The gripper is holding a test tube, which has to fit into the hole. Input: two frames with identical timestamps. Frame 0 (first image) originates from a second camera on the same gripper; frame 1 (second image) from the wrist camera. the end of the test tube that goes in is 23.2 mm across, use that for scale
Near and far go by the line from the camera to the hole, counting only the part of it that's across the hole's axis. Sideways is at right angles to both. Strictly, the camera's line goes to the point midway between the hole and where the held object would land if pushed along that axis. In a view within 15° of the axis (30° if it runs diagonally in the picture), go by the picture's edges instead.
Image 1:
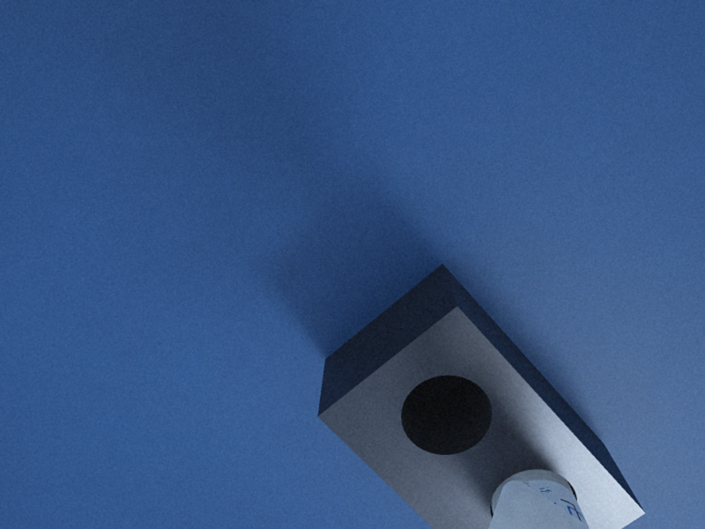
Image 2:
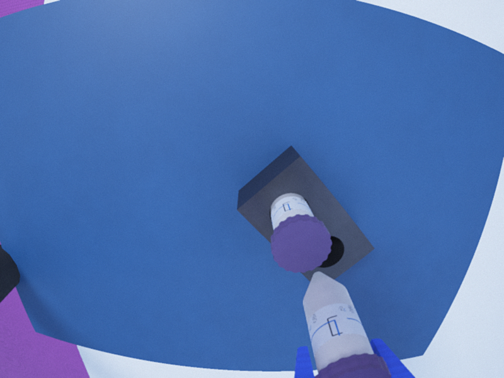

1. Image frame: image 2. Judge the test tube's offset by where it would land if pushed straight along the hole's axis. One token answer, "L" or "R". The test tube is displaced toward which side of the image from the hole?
L
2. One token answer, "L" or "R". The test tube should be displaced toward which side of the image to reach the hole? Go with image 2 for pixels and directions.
R
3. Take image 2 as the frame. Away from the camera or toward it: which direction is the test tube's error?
Toward the camera.
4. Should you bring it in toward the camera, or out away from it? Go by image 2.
Out away from it
